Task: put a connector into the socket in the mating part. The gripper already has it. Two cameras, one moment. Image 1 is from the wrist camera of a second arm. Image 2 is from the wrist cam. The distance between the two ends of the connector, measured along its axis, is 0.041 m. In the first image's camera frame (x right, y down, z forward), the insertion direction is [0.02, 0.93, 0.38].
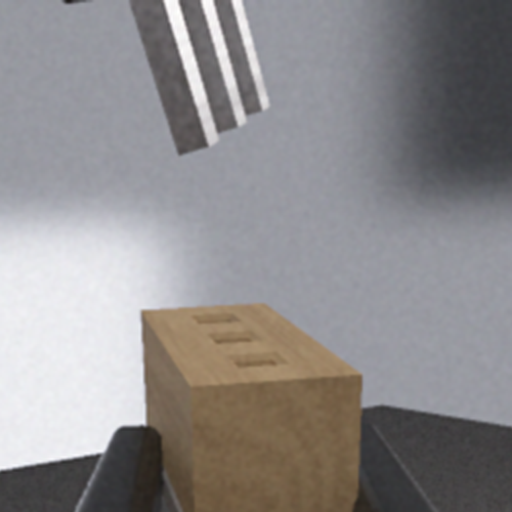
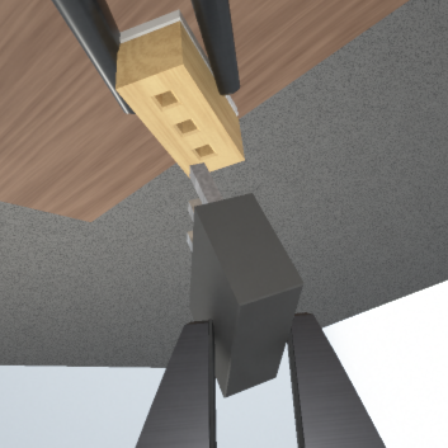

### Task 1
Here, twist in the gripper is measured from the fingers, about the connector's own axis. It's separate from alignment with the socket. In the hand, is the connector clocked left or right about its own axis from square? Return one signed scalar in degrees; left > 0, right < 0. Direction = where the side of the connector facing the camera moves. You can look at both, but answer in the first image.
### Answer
8

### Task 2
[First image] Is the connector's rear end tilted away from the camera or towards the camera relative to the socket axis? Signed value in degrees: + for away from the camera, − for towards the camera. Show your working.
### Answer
If it were straight, the connector would be seen about 90° from end-on
It's seen about 86° from end-on
Its rear end leans 90 - 86 = 4° towards the camera, so its leading end points away from the camera
Final answer: -4

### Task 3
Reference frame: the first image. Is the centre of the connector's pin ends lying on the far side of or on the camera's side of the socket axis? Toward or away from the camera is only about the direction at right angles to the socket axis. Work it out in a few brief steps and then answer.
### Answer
The first image: leading end at (228, 128), socket at (234, 337)
The second image: leading end at (195, 203), socket at (186, 128)
Let g be the gap along the axis, d the offset away from the first image's camera, and s the offset to the right in the first image
s ≈ -0.4 mm
In the first image it looks 24.1 mm out along the axis: 0.98 g + 0.22 d = 24.1
In the second image it looks 19.1 mm out along the axis: 0.74 g + 0.66 d + 0.13 s = 19.1
Solving: g = 24.2 mm, d = 1.9 mm
Final answer: far side

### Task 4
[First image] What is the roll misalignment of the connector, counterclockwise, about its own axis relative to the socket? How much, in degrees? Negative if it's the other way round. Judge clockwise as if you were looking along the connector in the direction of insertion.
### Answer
-29

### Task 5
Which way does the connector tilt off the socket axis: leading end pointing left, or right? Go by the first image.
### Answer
right

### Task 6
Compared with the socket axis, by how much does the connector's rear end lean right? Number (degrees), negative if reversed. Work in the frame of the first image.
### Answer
-17
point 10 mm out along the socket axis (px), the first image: (233, 255)
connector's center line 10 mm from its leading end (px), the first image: (201, 38)
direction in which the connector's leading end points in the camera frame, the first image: [0.30, 0.86, 0.42]
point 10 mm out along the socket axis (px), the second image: (188, 156)
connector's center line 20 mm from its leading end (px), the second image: (223, 265)
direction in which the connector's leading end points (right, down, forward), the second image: [-0.42, -0.64, 0.64]
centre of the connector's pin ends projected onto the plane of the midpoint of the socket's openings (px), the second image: (190, 132)
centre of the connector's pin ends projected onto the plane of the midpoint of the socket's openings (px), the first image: (231, 333)

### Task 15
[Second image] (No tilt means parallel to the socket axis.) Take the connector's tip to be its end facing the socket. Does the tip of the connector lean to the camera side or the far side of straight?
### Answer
It leans to the far side, by 7°.

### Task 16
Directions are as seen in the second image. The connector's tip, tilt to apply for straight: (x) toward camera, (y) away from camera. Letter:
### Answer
x
